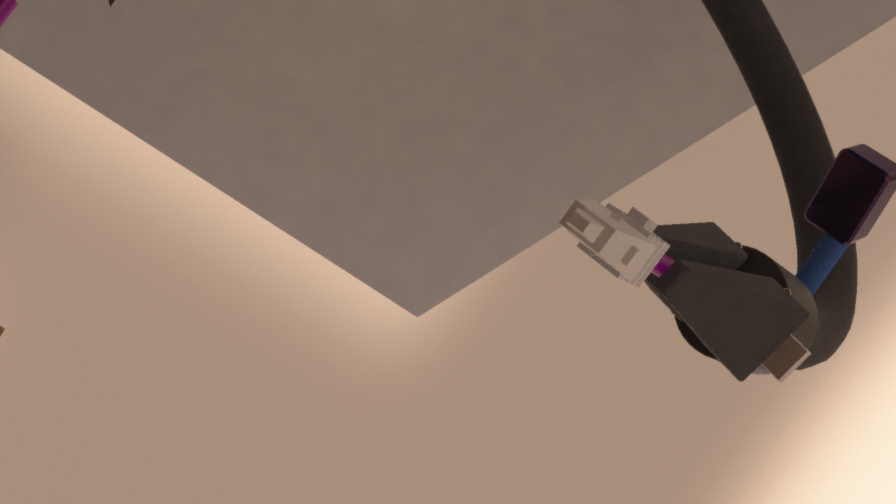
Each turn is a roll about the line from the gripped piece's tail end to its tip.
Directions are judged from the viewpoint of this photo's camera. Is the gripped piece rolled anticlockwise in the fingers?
yes
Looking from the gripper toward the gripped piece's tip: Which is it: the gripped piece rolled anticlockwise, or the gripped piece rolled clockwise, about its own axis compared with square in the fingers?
clockwise
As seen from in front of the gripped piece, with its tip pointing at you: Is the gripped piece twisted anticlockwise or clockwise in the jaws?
anticlockwise
